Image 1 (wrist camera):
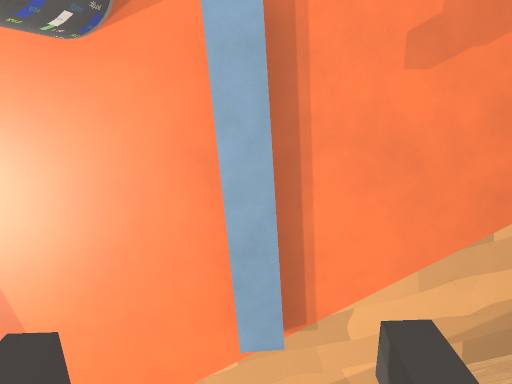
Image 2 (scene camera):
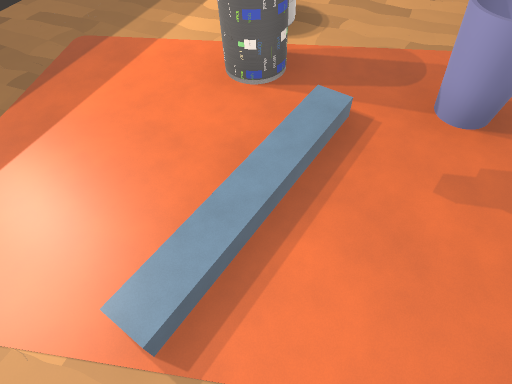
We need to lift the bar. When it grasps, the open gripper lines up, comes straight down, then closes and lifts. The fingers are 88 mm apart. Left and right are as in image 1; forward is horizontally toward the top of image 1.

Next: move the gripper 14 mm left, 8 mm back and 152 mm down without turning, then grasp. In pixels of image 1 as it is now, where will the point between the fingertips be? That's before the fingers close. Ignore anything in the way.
(218, 199)

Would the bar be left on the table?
No
